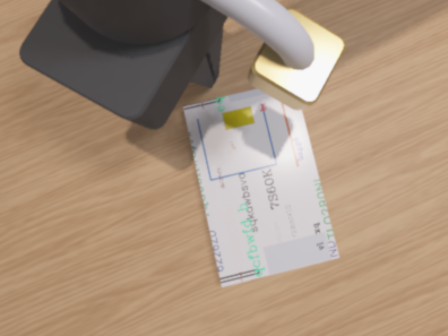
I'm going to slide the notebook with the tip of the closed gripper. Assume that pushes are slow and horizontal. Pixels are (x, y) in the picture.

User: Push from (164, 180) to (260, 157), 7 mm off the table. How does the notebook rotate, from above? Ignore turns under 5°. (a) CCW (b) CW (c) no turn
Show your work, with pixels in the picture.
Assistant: In the picture, it goes mostly right.
The center of mass is at (259, 179).
The push's line passes above the center of mass.
Pushing right, above the center of mass, turns it clockwise.
Answer: b
